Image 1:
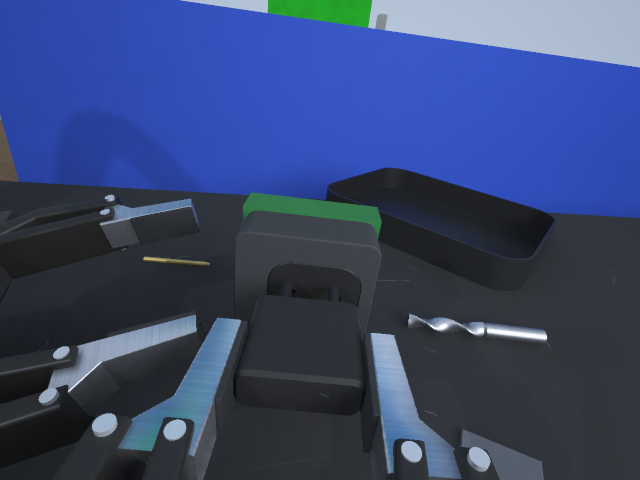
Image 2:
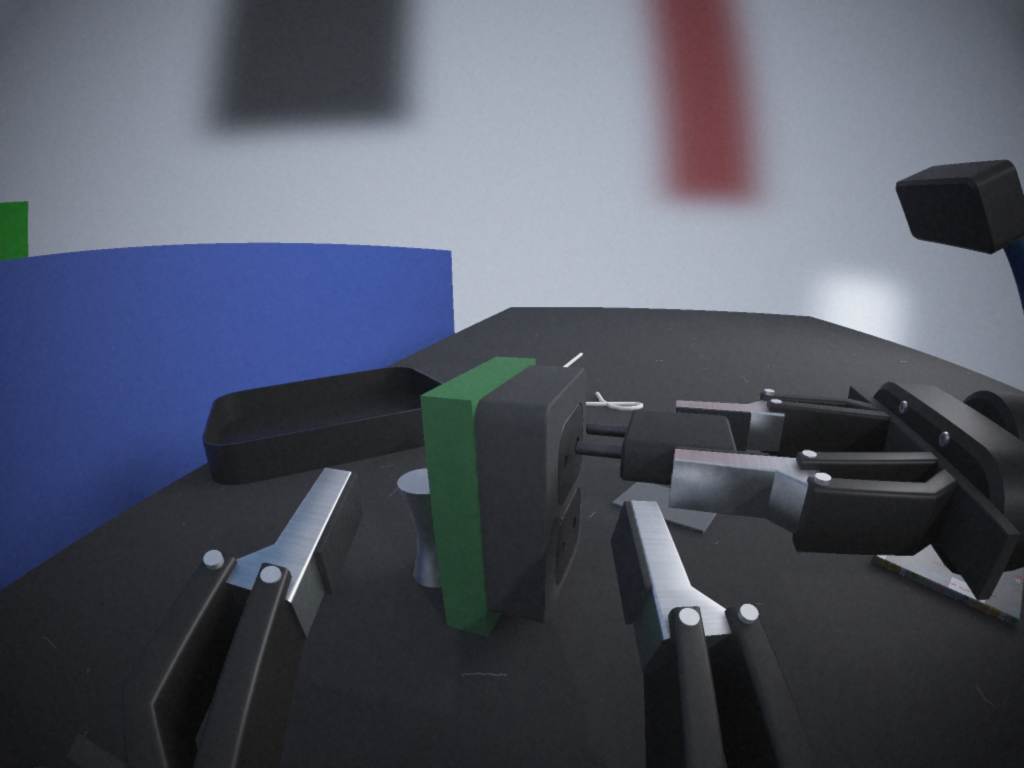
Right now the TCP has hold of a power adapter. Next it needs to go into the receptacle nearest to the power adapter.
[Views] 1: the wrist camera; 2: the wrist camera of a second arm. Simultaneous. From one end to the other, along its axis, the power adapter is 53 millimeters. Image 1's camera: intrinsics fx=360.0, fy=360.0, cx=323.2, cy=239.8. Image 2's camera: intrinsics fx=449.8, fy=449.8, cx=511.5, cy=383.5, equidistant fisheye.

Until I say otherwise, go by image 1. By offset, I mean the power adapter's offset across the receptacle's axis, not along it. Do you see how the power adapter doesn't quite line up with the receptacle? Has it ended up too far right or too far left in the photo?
It's ended up too far left.
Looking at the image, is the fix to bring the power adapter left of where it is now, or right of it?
The fix is to bring it right.
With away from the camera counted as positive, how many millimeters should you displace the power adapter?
7.2 mm
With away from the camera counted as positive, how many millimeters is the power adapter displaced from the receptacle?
-7.2 mm
